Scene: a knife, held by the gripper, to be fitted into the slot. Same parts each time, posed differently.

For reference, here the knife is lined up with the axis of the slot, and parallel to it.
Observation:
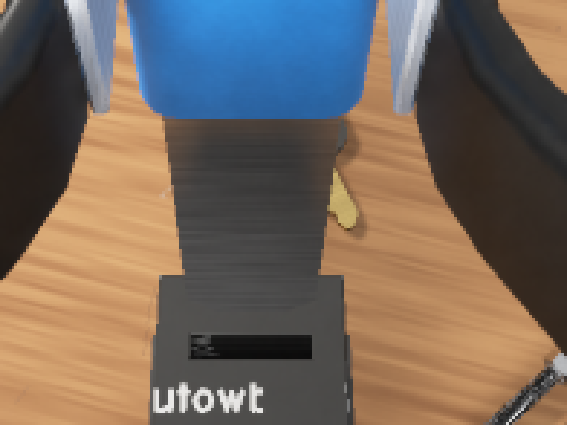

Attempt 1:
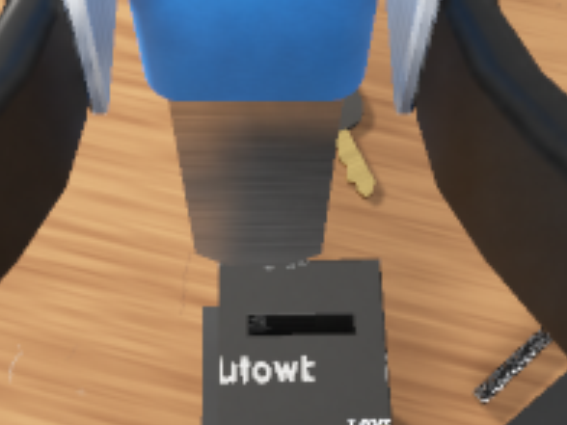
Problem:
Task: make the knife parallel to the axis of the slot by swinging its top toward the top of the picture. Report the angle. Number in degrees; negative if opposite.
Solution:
1
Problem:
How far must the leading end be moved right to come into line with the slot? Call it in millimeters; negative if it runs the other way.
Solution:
8.0
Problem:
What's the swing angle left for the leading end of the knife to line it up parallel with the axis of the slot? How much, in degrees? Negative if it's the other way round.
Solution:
1
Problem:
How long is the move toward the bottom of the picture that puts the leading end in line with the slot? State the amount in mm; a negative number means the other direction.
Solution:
-1.8
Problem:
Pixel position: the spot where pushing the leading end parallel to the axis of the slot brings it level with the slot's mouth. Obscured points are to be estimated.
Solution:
[257, 334]

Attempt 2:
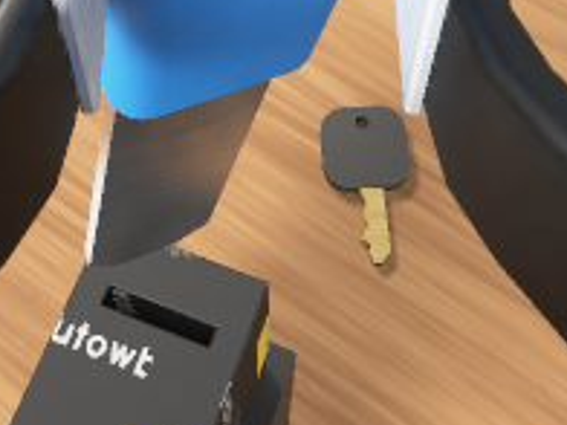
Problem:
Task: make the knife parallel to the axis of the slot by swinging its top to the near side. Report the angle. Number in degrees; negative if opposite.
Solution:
-7
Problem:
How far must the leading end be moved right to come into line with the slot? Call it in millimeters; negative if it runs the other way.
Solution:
0.4
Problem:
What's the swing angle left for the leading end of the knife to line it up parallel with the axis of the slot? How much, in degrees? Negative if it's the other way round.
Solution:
-8
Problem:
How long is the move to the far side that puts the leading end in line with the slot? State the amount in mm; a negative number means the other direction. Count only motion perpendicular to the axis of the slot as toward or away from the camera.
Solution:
-1.9
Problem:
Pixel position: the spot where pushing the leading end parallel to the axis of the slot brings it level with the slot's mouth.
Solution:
[153, 304]

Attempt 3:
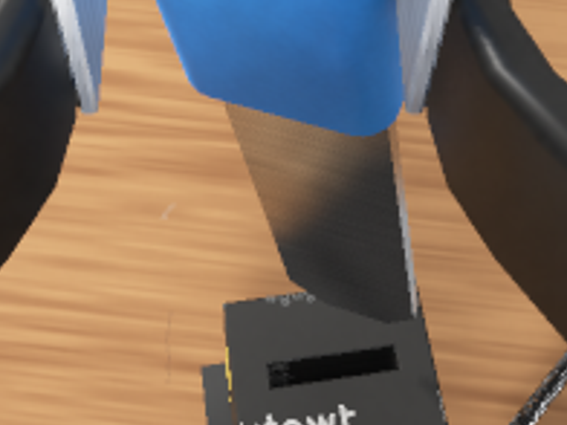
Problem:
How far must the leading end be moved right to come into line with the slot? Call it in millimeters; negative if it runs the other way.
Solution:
-1.6
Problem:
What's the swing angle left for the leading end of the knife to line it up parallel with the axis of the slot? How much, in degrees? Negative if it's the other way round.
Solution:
8
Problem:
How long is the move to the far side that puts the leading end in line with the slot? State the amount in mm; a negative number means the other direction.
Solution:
-5.4
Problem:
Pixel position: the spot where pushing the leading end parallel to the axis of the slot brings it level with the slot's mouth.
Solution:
[352, 332]

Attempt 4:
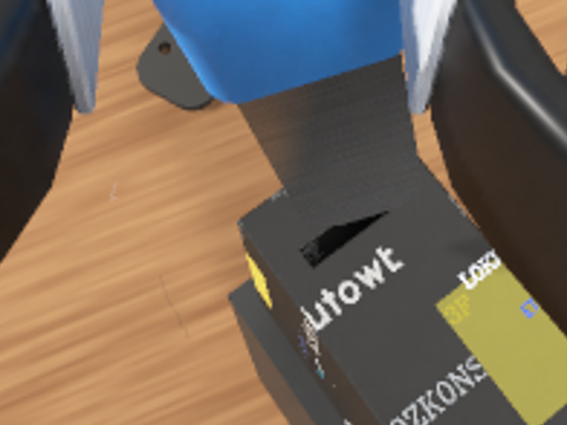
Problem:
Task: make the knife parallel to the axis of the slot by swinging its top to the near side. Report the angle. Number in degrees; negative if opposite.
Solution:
-4
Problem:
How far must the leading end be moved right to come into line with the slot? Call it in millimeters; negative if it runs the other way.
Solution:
-1.8
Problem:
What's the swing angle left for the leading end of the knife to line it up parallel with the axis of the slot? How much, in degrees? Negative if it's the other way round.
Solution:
5
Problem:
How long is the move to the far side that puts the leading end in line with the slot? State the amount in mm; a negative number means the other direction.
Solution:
2.1
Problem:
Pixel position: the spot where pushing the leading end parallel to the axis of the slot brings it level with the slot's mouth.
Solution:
[366, 235]

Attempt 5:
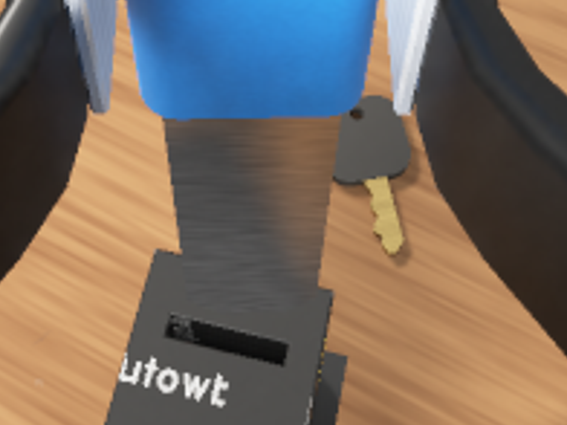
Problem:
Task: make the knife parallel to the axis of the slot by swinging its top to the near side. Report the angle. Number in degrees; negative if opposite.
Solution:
0
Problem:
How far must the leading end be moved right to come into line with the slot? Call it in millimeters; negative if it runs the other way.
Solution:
-3.8
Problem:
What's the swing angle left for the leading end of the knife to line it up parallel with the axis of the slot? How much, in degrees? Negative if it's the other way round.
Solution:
0
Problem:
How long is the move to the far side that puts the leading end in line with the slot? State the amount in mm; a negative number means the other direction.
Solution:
1.0
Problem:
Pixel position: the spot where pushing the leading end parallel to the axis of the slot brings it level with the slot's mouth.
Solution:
[251, 345]

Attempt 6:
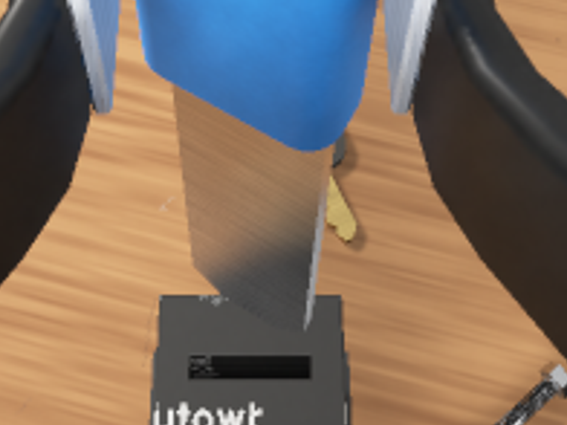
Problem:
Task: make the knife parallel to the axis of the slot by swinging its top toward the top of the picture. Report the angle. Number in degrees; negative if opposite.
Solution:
0
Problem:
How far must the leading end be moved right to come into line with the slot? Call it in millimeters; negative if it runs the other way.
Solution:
-0.1
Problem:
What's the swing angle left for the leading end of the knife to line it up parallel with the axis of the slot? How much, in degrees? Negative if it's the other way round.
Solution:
0
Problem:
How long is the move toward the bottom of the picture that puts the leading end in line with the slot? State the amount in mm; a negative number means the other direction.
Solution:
2.0
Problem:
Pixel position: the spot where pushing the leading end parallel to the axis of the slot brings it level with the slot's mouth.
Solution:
[251, 353]

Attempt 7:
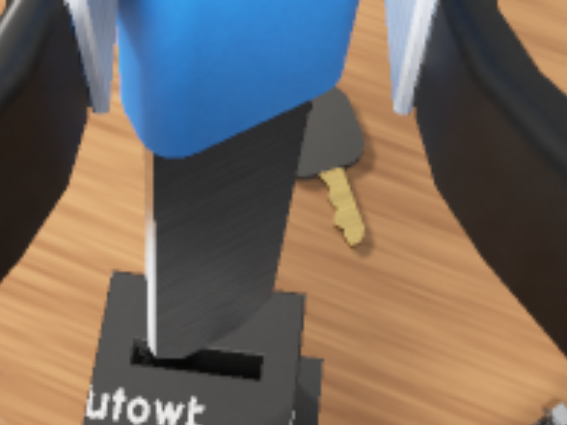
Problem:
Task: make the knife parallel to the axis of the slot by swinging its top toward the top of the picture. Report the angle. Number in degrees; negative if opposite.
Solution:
-2
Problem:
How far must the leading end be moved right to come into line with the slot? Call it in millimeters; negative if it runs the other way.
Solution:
-1.9
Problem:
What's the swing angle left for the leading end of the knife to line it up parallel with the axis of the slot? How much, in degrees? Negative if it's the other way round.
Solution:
-3
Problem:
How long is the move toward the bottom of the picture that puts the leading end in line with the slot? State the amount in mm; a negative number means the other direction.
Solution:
0.4
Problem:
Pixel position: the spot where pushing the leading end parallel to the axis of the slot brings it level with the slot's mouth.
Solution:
[210, 356]
